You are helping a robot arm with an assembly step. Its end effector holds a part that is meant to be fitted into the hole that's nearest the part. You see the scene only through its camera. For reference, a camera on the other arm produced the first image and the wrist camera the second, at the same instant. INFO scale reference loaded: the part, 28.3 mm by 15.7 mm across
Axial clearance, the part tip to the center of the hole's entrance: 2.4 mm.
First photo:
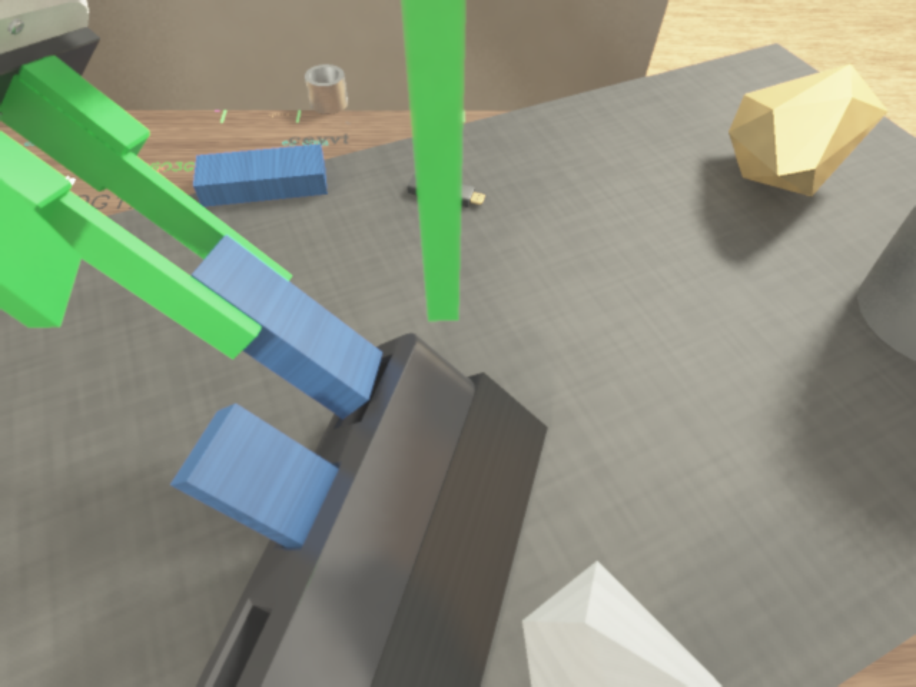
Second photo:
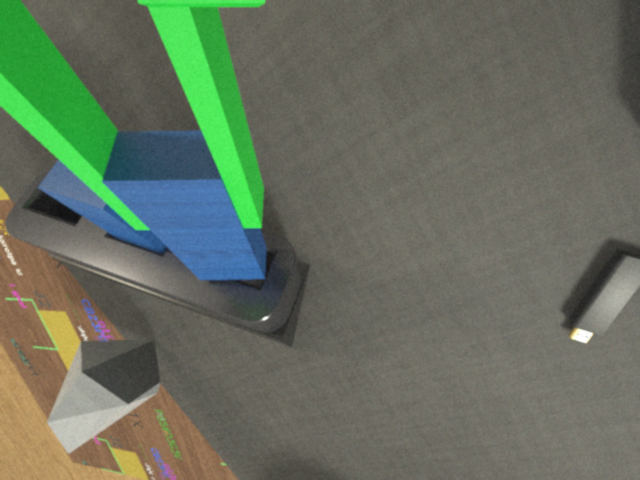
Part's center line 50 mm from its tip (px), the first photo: (257, 308)
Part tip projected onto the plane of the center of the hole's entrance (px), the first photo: (367, 388)
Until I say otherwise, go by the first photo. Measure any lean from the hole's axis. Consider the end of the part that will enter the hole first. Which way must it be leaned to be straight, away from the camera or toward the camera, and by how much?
Away from the camera, 4.0°
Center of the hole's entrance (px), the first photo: (363, 390)
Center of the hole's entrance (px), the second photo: (236, 259)
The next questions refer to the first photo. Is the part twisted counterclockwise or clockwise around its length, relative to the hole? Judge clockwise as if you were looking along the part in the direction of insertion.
Counterclockwise
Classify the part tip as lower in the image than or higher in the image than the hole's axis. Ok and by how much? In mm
Higher, 1.9 mm
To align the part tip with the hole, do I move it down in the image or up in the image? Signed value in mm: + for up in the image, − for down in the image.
-1.9
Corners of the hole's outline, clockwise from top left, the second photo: (216, 233), (273, 252), (258, 286), (199, 266)
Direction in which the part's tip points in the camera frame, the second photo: [-0.01, 0.43, 0.90]
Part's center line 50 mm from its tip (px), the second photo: (198, 205)
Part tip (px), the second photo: (234, 263)
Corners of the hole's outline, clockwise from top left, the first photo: (366, 366), (389, 357), (360, 418), (336, 425)
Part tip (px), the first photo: (363, 384)
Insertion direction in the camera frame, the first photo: [0.68, 0.59, 0.44]
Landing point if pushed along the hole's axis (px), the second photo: (235, 264)
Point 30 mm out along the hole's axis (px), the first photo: (304, 347)
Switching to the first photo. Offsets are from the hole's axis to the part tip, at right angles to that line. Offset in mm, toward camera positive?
2.0 mm
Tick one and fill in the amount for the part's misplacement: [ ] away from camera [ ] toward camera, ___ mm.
Toward camera, 2.0 mm
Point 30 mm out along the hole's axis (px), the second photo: (215, 233)
